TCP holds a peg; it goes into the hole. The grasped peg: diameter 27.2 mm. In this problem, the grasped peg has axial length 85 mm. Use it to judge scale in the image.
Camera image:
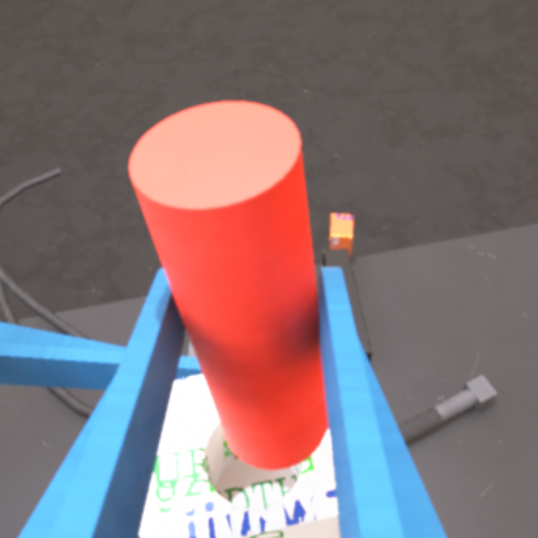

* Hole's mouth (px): (254, 452)
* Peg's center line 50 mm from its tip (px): (246, 288)
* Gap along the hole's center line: 21.0 mm
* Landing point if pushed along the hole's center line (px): (276, 450)
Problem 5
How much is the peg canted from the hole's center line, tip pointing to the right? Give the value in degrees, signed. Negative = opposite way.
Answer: 6
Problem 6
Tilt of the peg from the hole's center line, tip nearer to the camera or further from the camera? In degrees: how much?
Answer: Nearer, 2 degrees
